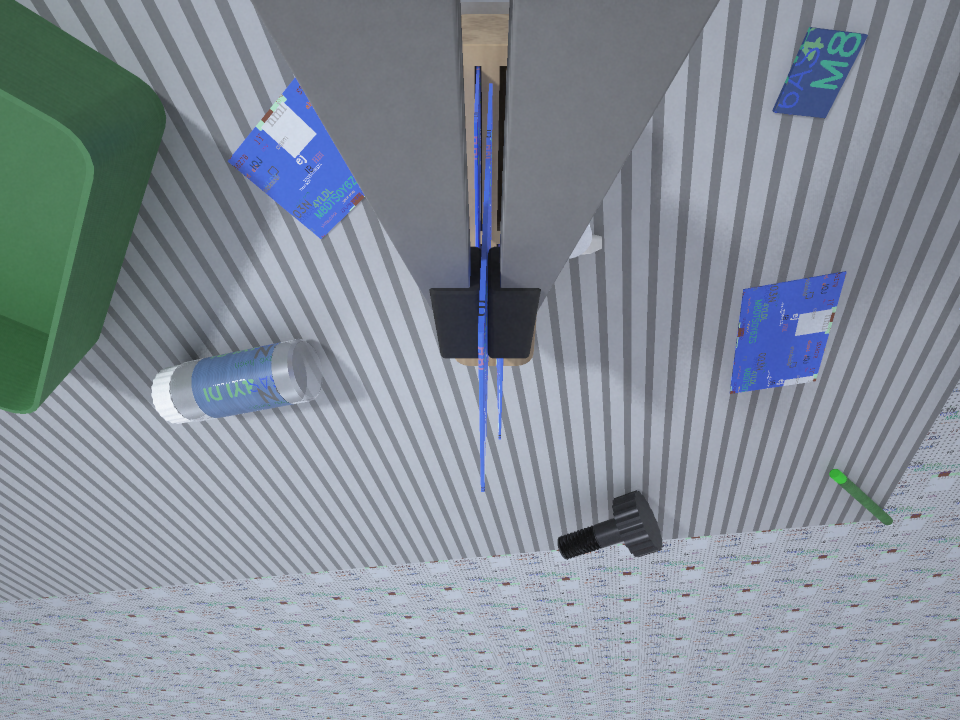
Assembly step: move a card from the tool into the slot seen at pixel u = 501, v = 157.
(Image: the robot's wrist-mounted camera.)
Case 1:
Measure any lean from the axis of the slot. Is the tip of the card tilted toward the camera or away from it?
toward

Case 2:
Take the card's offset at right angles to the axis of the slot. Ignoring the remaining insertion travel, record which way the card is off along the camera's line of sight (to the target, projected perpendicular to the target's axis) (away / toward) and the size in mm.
Toward, 4 mm

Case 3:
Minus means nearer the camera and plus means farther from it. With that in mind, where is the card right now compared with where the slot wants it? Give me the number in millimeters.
-4 mm

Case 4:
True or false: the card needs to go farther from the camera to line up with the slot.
True

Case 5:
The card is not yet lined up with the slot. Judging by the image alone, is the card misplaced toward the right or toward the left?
Toward the left

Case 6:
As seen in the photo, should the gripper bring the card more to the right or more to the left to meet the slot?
It should bring it more to the right.

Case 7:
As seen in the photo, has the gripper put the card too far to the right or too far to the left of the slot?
It has put it too far to the left.

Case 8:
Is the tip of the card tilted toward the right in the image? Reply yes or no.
yes

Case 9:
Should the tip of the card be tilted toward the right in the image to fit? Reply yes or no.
no
